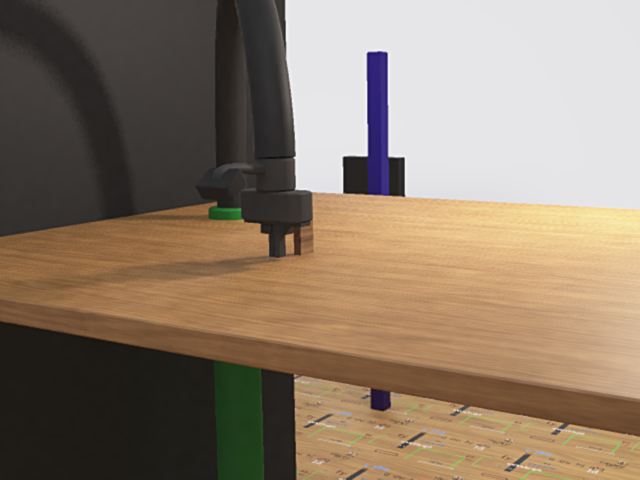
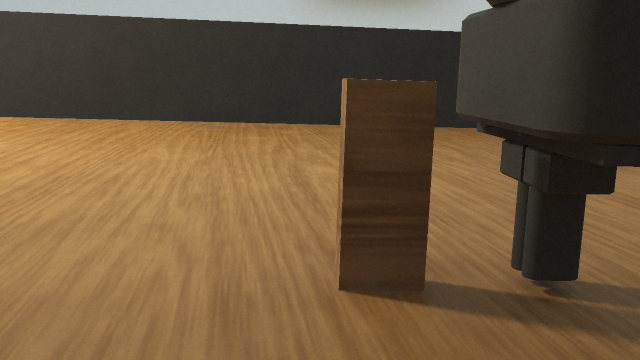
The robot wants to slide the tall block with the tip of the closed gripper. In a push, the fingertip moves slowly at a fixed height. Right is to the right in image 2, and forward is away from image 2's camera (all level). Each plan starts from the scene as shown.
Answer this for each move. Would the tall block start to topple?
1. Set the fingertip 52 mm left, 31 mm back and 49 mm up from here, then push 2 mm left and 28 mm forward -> Yes.
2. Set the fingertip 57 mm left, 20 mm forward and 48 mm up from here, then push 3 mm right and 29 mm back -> Yes.
